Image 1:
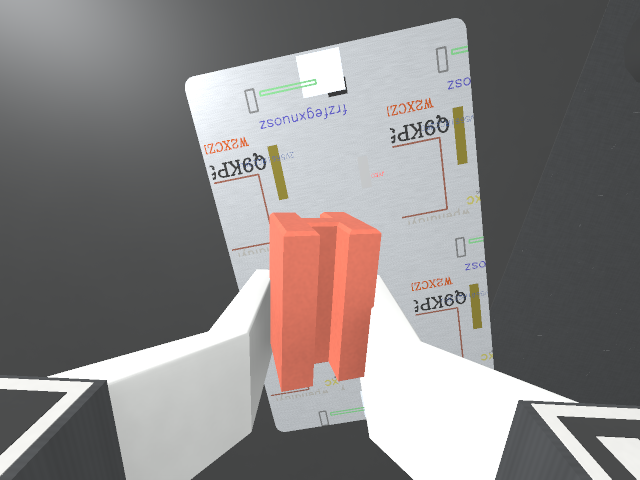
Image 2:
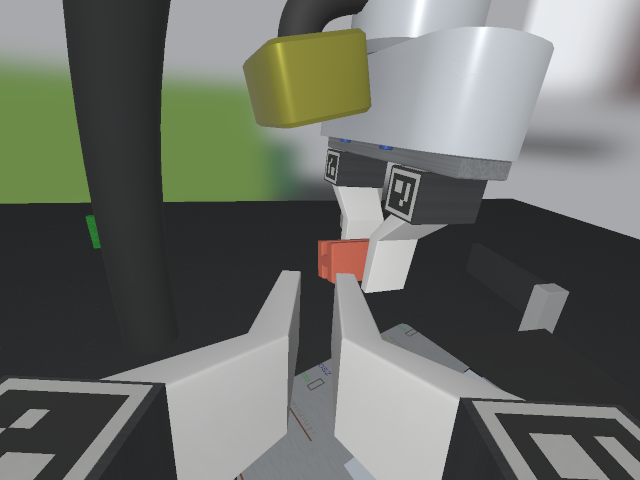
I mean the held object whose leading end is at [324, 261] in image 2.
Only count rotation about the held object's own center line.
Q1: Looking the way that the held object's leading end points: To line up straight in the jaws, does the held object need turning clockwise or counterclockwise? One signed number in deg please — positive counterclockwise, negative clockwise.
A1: +17
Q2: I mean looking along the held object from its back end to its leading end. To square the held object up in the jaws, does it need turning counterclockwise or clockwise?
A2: counterclockwise
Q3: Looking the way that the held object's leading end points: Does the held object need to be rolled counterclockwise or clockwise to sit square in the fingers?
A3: counterclockwise
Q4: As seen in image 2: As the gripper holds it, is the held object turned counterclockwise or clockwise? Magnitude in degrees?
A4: counterclockwise, 17°
